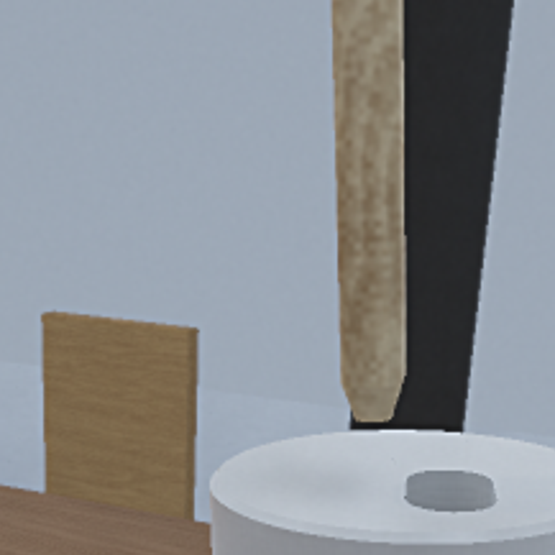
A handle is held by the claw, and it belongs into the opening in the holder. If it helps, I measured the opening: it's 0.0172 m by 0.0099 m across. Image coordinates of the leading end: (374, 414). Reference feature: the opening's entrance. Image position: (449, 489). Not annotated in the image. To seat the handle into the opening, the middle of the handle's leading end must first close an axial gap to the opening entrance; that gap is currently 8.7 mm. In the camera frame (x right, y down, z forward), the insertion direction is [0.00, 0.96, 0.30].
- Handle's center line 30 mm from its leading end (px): (370, 116)
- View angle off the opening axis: 74°
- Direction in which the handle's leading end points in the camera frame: [0.03, 0.96, 0.28]
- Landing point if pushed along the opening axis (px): (373, 492)

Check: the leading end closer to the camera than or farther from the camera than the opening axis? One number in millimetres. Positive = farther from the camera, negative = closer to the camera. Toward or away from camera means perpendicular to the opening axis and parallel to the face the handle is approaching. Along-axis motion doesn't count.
-2.0

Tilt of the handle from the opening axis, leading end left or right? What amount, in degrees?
Right, 2°

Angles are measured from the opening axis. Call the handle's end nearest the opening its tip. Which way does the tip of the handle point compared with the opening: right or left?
Right

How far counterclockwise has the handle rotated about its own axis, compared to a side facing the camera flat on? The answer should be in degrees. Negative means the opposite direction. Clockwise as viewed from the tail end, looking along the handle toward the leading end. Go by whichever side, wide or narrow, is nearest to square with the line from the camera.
-4
